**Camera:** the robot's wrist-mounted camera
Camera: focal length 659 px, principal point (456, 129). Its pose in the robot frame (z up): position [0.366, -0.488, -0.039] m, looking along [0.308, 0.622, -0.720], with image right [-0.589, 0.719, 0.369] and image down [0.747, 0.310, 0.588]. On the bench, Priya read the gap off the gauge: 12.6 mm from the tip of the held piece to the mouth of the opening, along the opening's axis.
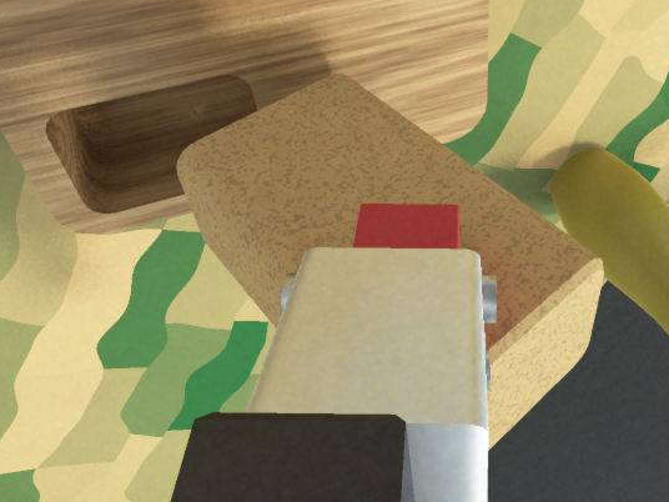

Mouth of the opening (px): (167, 146)
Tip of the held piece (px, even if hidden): (277, 157)
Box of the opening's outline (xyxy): [36, 69, 273, 219]
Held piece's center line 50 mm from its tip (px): (446, 315)
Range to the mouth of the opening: 14.7 cm
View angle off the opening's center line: 37 degrees
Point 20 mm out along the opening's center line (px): (172, 212)
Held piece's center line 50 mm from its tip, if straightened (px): (337, 371)
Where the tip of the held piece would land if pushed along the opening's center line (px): (266, 120)
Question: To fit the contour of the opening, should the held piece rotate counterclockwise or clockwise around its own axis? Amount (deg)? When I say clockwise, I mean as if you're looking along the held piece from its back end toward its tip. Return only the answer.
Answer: 0 degrees
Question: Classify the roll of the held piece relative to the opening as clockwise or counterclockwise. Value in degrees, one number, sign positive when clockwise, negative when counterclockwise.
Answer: 0
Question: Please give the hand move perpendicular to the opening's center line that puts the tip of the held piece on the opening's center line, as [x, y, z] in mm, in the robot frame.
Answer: [13.5, -15.2, 0.0]
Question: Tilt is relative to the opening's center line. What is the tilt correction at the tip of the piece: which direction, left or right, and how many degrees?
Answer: Right, 21°
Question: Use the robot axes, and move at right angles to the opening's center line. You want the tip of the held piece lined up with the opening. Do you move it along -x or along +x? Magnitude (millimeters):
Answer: +x, 13.5 mm
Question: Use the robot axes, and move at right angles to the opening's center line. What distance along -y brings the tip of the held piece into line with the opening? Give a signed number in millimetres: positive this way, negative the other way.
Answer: 15.2
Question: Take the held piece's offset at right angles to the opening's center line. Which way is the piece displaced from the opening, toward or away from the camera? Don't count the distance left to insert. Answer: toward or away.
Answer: toward
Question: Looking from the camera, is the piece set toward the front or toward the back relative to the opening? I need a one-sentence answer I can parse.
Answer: It is set toward the front.
